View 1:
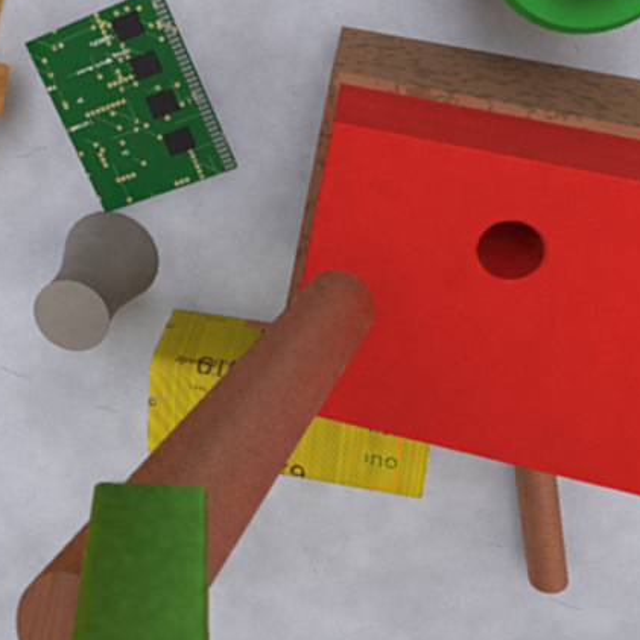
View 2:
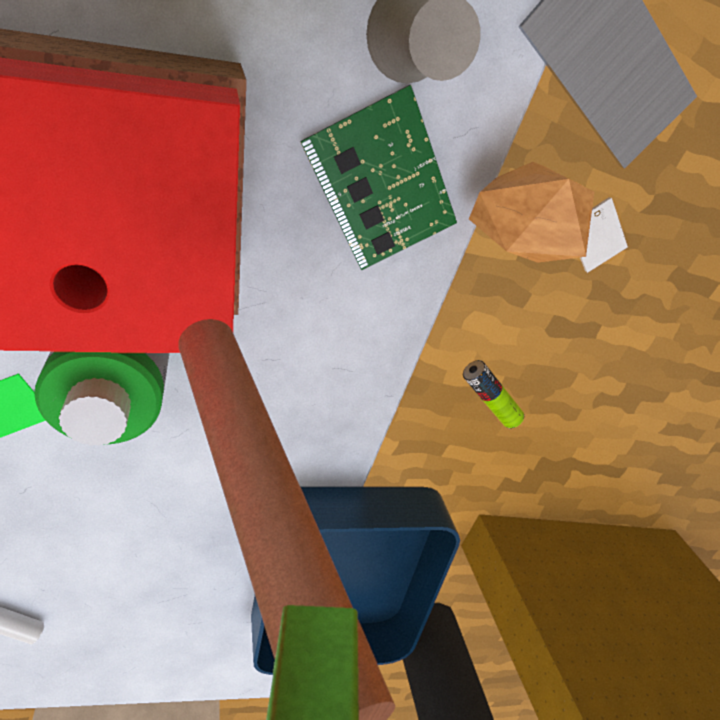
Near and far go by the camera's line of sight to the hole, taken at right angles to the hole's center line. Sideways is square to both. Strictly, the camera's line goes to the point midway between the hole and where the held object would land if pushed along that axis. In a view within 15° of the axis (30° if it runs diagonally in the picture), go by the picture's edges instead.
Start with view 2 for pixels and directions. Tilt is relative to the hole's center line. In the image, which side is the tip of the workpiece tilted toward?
Left
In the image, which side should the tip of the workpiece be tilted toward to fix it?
Right
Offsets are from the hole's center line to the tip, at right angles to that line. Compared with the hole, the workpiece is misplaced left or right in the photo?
Right
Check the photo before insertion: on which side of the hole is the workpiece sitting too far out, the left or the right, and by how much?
The right, 32.8 mm
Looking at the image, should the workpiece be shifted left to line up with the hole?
Yes
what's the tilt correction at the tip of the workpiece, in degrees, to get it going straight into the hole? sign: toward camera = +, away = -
-3°
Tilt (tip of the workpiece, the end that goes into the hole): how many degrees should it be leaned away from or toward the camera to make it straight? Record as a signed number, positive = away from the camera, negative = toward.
3°
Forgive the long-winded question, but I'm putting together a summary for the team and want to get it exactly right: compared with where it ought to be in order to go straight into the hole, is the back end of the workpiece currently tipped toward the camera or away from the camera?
Away
